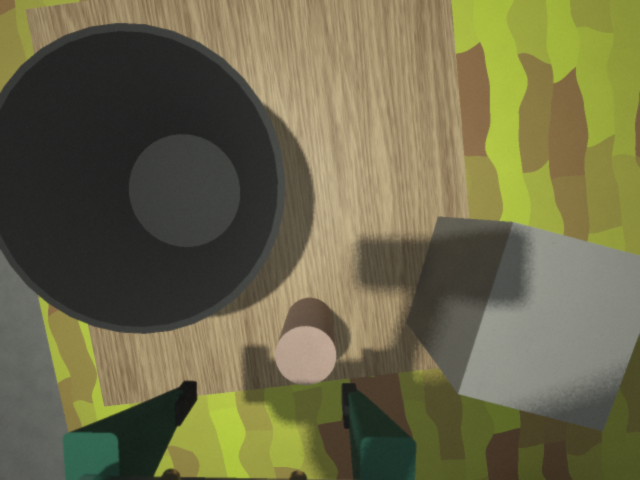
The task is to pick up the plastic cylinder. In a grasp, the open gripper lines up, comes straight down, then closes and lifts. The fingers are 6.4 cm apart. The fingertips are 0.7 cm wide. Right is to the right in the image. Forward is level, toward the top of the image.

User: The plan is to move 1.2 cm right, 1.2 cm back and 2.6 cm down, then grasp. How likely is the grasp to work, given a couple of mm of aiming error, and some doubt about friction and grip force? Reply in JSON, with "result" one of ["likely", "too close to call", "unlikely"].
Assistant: {"result": "unlikely"}

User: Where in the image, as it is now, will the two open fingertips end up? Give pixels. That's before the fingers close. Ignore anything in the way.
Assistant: (240, 385) and (362, 387)

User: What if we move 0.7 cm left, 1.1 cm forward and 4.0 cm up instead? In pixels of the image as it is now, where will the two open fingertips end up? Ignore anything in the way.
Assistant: (126, 426) and (325, 428)

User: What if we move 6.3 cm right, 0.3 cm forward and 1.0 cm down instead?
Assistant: (337, 373) and (473, 375)
